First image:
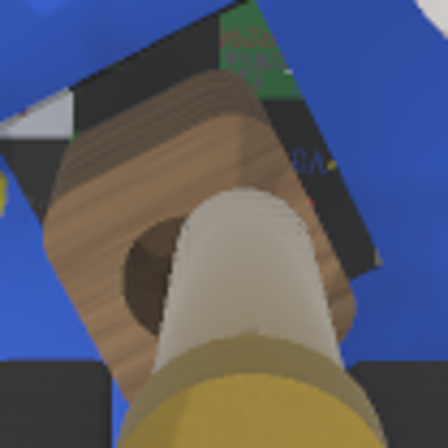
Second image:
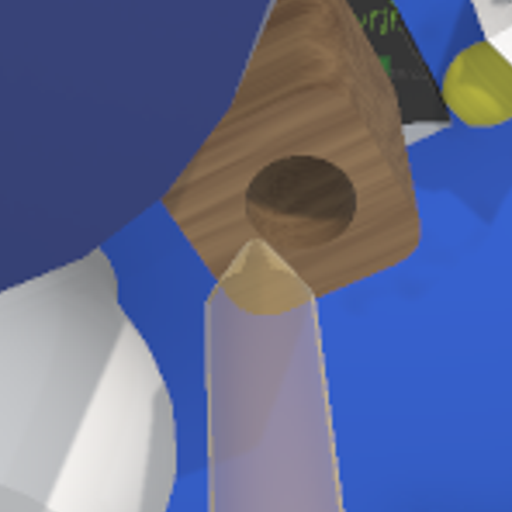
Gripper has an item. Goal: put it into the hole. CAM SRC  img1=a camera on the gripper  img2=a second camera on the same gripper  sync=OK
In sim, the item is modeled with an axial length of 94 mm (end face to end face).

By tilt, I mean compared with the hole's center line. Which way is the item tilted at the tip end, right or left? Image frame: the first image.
Right

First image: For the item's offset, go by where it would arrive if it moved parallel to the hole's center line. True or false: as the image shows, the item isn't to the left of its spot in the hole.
True

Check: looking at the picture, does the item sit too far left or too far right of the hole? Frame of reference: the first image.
Too far right

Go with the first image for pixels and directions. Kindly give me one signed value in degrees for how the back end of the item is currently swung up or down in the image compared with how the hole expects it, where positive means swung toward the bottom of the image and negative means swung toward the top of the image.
-3°

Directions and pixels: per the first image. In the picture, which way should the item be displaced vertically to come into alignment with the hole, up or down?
Down

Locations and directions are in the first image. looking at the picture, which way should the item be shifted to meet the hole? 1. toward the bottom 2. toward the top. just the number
1

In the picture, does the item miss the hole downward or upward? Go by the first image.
It misses upward in the picture.
